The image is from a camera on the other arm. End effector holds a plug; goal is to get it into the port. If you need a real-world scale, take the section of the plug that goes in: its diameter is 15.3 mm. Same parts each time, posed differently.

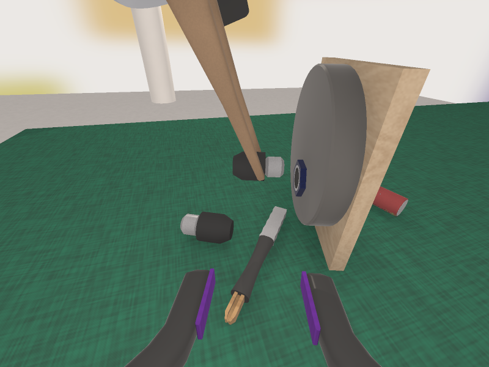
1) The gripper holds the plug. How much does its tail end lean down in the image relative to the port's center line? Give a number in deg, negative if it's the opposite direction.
0

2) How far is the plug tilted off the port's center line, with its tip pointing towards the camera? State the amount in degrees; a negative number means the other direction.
0

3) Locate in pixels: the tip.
[283, 167]

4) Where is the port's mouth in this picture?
[296, 178]

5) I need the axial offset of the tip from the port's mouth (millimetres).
11

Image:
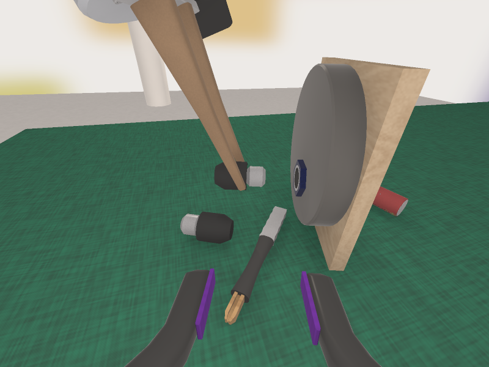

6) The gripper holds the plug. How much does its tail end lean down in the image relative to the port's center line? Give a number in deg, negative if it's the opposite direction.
0

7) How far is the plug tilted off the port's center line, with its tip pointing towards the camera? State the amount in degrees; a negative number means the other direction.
0

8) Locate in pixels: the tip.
[265, 176]

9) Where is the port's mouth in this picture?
[296, 178]

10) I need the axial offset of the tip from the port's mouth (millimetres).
24
